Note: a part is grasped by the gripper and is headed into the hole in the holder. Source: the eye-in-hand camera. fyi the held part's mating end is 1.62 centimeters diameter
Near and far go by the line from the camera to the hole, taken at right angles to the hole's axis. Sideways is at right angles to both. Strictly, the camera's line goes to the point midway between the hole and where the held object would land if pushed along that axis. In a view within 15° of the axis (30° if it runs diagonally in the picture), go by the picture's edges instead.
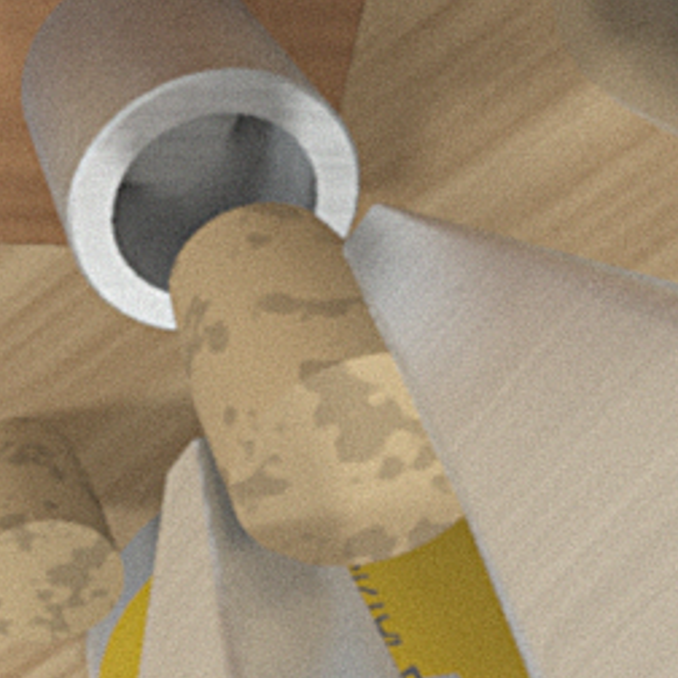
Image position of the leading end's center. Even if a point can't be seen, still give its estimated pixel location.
(254,278)
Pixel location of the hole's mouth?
(213,208)
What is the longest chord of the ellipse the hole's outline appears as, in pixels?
213
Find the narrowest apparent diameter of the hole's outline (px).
177
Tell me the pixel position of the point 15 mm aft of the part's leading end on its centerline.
(321,389)
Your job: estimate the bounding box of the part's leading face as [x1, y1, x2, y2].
[168, 202, 341, 349]
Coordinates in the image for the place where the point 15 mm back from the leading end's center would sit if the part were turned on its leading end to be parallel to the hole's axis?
(313,381)
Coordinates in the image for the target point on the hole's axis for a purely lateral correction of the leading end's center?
(237,250)
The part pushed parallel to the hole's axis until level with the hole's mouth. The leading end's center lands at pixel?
(230,235)
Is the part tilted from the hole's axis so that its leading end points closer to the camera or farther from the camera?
closer
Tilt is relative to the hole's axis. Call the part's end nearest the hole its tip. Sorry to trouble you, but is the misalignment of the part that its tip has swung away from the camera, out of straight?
No
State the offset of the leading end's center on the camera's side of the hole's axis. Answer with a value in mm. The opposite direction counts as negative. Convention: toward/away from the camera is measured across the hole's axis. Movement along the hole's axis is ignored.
-3.0
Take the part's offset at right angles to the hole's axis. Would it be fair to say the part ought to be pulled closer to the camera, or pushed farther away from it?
pulled
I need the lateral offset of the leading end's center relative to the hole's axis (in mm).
3.0
